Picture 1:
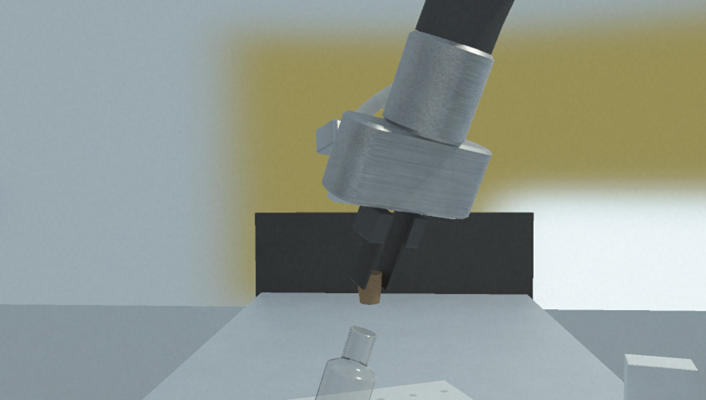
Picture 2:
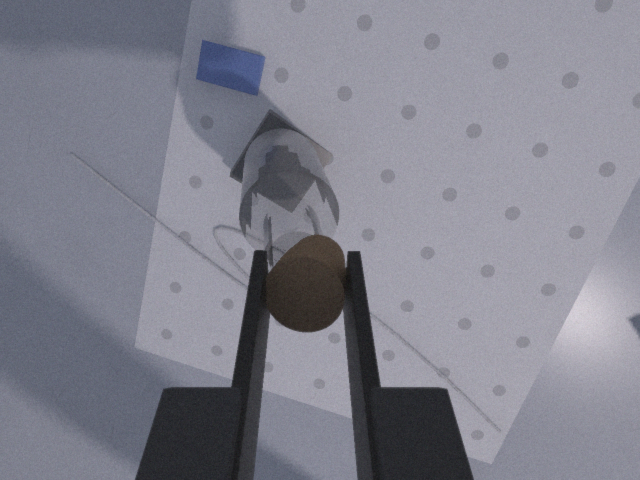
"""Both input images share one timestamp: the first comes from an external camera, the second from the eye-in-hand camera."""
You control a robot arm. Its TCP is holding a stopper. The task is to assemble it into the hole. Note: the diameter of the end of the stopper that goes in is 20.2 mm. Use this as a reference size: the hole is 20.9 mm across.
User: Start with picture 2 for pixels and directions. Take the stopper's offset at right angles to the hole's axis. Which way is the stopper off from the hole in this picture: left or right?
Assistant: right
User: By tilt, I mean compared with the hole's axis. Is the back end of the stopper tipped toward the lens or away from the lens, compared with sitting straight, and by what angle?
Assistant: Toward the lens, 11°
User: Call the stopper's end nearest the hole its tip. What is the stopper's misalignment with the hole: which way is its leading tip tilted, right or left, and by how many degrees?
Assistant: Right, 14 degrees
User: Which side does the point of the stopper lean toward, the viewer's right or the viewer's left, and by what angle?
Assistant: The viewer's right, 14°
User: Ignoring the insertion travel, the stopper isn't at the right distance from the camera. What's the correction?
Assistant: Move it farther from the camera.
